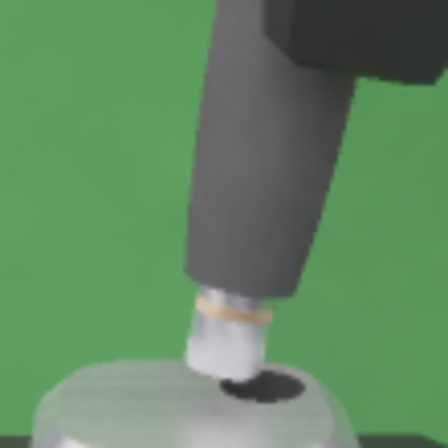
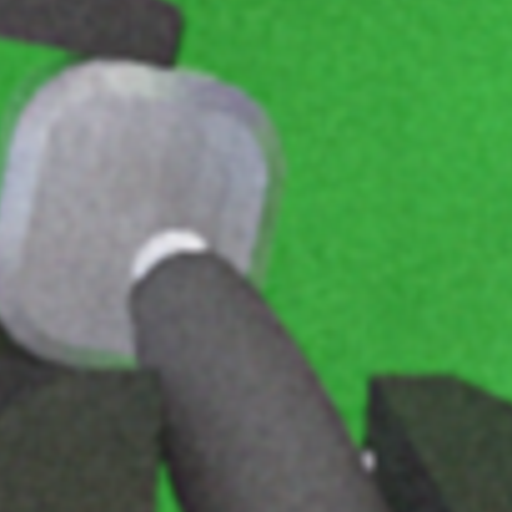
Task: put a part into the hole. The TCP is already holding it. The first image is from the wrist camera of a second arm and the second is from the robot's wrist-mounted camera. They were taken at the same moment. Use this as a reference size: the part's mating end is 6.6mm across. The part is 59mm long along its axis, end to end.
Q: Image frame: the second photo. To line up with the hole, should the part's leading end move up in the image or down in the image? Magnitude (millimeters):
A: down, 4 mm
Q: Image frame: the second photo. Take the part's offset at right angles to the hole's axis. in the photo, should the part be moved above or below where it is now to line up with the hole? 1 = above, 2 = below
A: 2
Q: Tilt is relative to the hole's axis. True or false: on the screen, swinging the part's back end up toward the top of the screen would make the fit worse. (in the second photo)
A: False
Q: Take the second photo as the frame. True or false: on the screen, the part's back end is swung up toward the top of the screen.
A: False
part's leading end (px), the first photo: (222, 366)
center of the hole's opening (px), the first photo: (262, 385)
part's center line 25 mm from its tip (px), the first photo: (279, 80)
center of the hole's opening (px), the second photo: (169, 303)
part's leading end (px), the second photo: (173, 267)
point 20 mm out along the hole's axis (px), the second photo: (214, 363)
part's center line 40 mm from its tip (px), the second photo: (276, 497)
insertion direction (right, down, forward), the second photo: [-0.16, -0.15, 0.98]
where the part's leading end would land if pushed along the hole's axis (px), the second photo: (168, 262)
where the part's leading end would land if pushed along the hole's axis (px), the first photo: (221, 389)
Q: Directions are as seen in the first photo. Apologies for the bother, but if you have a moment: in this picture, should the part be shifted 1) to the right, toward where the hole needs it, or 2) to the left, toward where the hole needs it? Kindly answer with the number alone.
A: 1
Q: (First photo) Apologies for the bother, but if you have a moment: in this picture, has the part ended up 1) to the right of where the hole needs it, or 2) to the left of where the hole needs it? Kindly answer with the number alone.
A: 2
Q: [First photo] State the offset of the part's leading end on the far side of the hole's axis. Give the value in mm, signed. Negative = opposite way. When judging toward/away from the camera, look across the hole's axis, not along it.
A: -1
